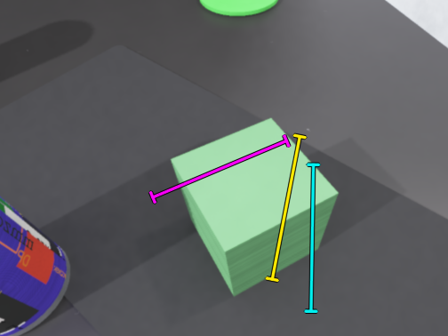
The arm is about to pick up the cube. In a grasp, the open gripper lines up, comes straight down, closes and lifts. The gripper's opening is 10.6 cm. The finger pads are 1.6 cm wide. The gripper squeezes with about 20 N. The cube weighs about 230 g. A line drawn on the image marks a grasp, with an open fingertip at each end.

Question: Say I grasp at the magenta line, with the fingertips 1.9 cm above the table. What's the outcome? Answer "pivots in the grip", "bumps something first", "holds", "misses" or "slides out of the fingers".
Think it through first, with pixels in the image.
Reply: Open fingertips: (152, 197) and (286, 140)
Way in: clear.
Between the pads: nothing. They close 0.8 cm to the side of it.
Answer: misses
